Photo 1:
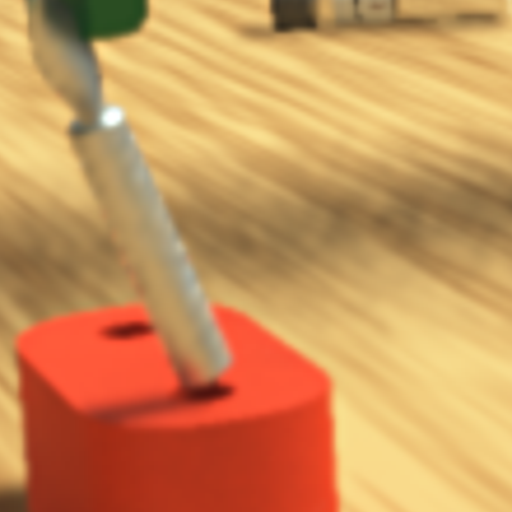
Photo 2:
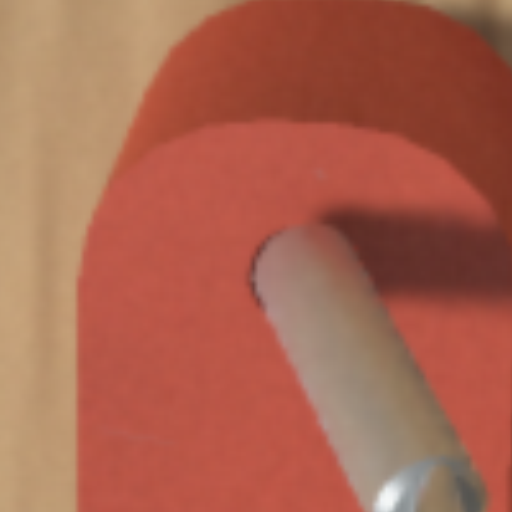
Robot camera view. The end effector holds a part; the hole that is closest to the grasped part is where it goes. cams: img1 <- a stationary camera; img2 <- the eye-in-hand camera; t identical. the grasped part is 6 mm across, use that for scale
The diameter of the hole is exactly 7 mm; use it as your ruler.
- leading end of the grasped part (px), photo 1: (206, 374)
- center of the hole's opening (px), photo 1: (202, 392)
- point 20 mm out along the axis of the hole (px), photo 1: (188, 199)
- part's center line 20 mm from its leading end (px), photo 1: (129, 202)
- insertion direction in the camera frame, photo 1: [0.06, 0.99, 0.11]
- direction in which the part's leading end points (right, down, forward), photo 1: [0.37, 0.89, 0.26]
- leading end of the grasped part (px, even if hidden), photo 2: (302, 266)
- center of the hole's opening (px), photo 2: (307, 278)
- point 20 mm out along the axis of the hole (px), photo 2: (258, 456)
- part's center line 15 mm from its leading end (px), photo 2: (364, 383)
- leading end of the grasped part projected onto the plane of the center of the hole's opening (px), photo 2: (308, 247)
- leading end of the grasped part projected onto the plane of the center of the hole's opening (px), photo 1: (208, 397)
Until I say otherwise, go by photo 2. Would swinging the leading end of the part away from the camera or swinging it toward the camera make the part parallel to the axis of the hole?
toward
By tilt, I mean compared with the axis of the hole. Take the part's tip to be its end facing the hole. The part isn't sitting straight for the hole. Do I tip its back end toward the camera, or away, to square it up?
Away
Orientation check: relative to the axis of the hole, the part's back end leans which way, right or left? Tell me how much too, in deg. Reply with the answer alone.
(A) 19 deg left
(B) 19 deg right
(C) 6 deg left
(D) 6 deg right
B
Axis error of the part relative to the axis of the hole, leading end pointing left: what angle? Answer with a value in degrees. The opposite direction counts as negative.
+19
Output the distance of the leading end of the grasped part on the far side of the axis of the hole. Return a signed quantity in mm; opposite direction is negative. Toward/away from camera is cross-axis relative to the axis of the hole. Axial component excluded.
-2
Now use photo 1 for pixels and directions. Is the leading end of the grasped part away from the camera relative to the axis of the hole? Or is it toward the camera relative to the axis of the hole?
toward
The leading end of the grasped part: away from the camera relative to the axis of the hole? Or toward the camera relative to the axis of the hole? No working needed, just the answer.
toward
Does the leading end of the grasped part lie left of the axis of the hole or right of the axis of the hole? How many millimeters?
1 mm right
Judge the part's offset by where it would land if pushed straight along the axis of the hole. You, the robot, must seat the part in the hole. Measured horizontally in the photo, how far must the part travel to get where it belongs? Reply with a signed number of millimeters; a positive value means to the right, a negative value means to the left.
-1 mm
